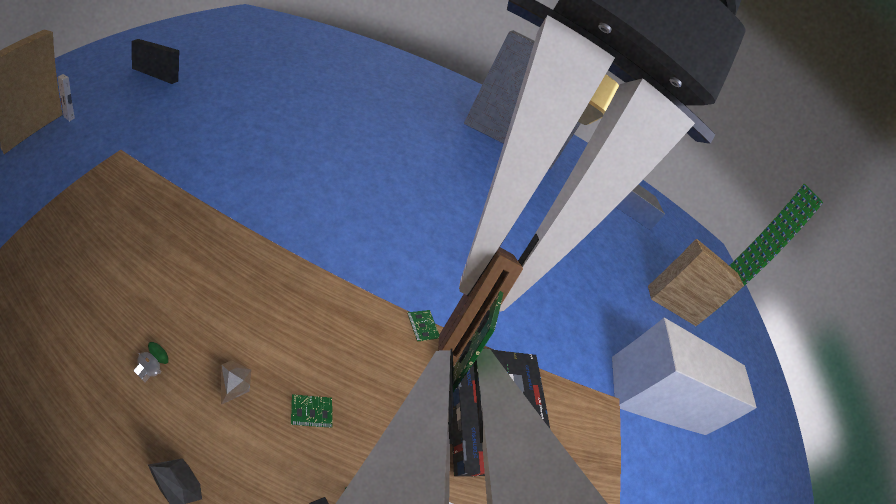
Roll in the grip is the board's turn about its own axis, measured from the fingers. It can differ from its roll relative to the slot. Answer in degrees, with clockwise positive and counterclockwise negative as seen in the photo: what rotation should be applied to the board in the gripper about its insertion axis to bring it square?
-29.7°

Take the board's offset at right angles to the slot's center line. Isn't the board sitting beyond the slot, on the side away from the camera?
Yes

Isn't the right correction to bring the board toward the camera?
Yes

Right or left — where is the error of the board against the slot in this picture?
Left

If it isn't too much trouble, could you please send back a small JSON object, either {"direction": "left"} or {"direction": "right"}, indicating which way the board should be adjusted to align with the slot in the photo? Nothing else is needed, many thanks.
{"direction": "right"}

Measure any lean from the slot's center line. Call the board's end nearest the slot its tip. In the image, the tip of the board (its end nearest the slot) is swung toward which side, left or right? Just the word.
right

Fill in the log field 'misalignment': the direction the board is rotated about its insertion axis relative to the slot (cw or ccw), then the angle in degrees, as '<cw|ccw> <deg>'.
ccw 1.6

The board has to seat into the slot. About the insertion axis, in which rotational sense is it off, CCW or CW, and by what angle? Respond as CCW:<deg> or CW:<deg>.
CCW:1.6

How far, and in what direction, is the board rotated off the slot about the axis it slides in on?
1.6 degrees counterclockwise

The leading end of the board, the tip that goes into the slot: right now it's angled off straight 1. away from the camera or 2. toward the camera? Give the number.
1

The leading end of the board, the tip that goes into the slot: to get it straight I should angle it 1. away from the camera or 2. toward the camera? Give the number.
2
